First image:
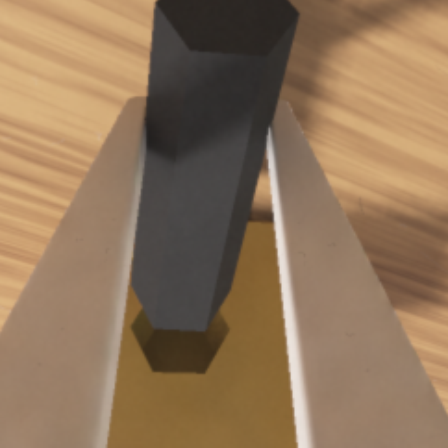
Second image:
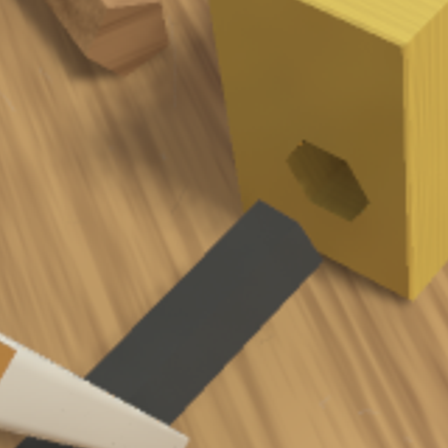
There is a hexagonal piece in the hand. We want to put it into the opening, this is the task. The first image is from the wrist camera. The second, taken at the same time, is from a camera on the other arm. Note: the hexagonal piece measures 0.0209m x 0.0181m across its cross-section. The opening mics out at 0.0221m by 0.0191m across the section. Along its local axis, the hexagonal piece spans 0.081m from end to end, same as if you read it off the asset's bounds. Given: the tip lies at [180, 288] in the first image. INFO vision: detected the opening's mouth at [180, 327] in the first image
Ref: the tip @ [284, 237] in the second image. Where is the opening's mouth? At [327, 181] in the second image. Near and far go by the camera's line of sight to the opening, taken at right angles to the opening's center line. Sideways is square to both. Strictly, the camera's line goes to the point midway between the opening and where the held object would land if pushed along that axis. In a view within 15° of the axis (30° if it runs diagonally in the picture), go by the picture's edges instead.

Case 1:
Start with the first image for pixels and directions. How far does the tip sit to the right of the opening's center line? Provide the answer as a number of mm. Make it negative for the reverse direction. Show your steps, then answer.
Tip at [180, 288], opening at [180, 327]
Gap along the axis ≈ 15.6 mm
Pushed straight in, it lands at [178, 317]
Its miss has a component of 1.9 px left
Scale that way ≈ 4.52 px/mm
Offset = 1.9 / 4.52 = 0.4 mm
So: -0.4
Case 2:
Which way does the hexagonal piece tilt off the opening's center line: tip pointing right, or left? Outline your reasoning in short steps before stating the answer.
Tip at [180, 288]
50 mm back along its center line: [205, 140]
If it were straight, that would be at [188, 159]
The difference has a component of 15.6 px right
At about 6.03 px/mm, that's 15.6 / 6.03 = 2.6 mm
Its back end leans asin(2.6 / 50) = 3° that way, so its tip points left
So: Left
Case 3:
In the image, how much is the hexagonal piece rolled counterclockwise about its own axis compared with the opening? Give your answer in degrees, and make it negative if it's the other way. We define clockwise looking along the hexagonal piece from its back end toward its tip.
0
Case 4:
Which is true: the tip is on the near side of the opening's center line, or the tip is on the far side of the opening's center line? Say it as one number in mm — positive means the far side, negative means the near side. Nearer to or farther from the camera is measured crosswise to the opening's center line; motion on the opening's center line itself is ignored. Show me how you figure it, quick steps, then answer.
The first image: tip at [180, 288], opening at [180, 327]
The second image: tip at [284, 237], opening at [327, 181]
Let g be the gap along the axis, d the offset away from the first image's camera, and s the offset to the right in the first image
s ≈ -0.4 mm
In the first image it looks 7.7 mm out along the axis: 0.36 g + 0.93 d = 7.7
In the second image it looks 14.3 mm out along the axis: 0.86 g + 0.45 d + 0.25 s = 14.3
Solving: g = 15.6 mm, d = 2.3 mm
So: 2.3
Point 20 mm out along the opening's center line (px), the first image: [182, 289]
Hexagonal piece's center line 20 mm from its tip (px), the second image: [221, 303]
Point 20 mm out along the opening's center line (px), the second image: [269, 243]
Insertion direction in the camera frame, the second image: [0.57, -0.67, 0.47]
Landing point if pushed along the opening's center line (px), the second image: [329, 189]
